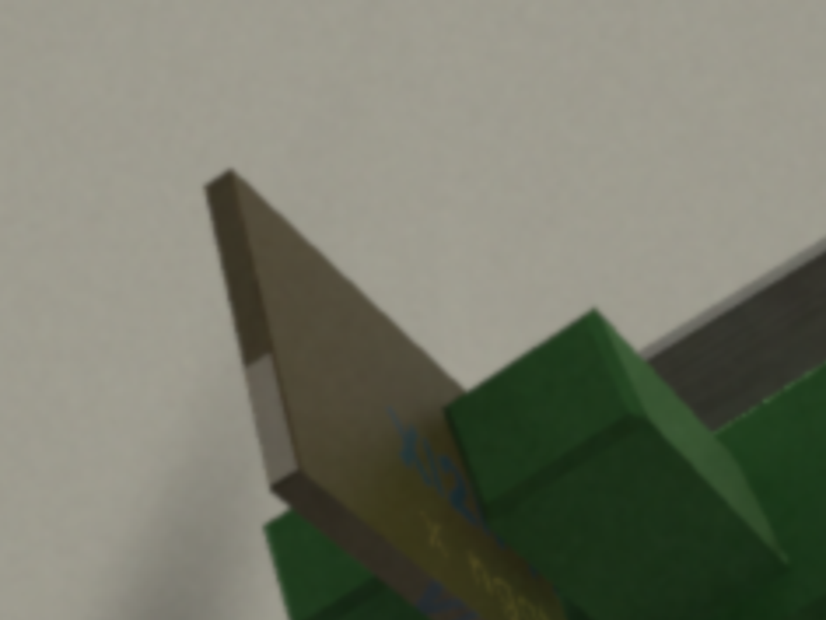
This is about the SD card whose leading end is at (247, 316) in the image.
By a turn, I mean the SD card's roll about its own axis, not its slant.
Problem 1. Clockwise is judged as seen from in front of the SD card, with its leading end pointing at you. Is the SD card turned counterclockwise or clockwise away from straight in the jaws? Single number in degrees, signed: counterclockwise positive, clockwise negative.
-3
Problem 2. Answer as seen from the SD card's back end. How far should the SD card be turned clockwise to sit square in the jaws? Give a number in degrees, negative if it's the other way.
+3
